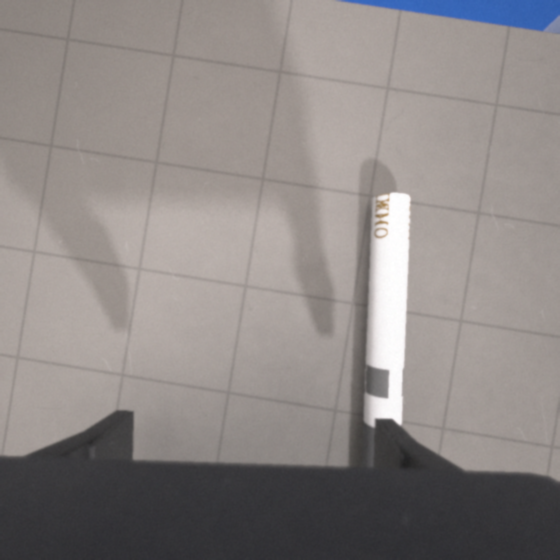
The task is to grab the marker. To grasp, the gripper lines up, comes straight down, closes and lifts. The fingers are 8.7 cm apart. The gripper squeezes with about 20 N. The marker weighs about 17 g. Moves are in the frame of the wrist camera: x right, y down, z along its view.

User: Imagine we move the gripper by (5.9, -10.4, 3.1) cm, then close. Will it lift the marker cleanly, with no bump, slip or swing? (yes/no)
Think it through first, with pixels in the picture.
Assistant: Open fingertips: (292, 181) and (483, 185)
Their height above the table: 0.4 cm
Way in: clear.
The fingers overlap it by 1.2 cm from their tips.
Width at the pads: 1.5 cm
Once gripped, the pads press on it head-on.
Weight: about 17 g
Center of mass: (384, 355), 7.0 cm horizontally from the middle of where it's gripped
The pads can hold that.
Answer: yes
